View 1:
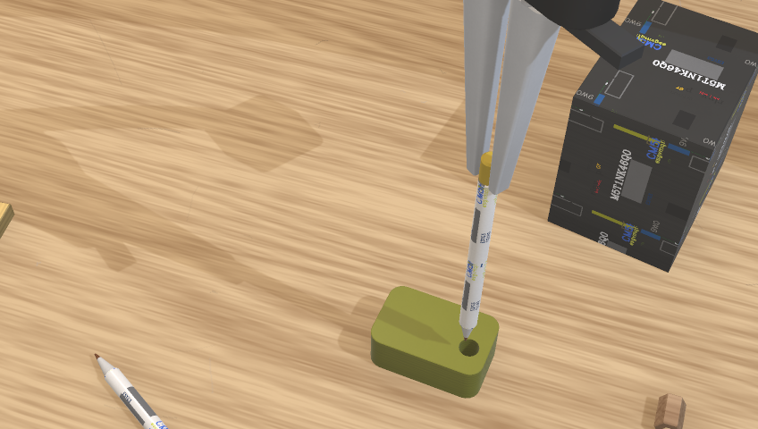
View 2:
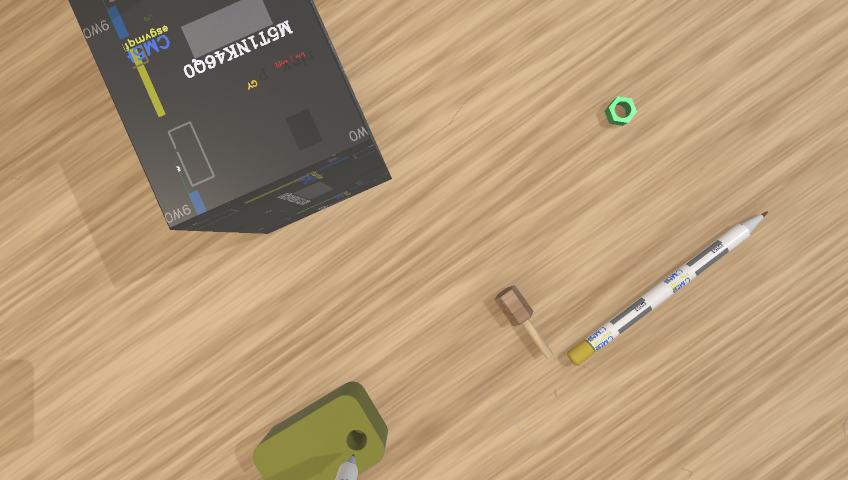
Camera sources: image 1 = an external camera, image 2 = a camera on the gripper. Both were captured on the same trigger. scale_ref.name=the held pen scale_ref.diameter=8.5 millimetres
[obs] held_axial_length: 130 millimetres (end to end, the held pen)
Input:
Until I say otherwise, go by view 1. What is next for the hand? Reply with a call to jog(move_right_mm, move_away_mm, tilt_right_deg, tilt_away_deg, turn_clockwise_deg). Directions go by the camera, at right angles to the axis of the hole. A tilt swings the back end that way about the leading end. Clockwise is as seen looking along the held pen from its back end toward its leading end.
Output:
jog(2.2, 2.0, 0, 0, 0)
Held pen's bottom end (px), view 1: [465, 340]
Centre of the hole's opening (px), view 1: [469, 347]
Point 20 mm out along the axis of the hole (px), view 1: [472, 324]
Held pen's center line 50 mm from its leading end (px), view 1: [474, 279]
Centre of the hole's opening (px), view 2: [356, 440]
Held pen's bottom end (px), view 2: [353, 454]
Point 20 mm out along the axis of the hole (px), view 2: [350, 459]
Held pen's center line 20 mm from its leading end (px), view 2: [346, 476]
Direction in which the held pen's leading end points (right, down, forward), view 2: [-0.01, 0.00, 1.00]
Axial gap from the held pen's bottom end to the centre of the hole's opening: 9.1 mm
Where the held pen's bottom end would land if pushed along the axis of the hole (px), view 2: [356, 446]
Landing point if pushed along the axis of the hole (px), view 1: [464, 350]
